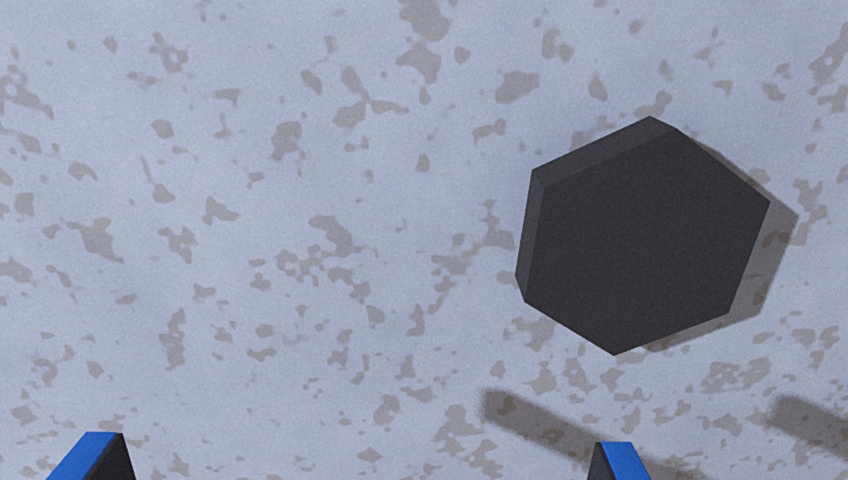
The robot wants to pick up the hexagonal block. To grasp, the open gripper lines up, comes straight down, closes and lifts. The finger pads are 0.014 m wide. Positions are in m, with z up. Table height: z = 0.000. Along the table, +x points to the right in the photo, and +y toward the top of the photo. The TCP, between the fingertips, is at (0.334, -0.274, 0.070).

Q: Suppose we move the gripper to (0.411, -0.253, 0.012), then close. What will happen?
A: It's held firmly, and lifts cleanly.

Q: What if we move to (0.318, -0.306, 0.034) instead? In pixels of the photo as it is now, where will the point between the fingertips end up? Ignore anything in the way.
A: (327, 440)

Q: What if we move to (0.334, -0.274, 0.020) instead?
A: (379, 323)

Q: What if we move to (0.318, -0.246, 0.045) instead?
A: (296, 288)

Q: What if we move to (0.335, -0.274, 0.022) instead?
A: (381, 326)

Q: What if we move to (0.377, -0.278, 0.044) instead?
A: (537, 391)
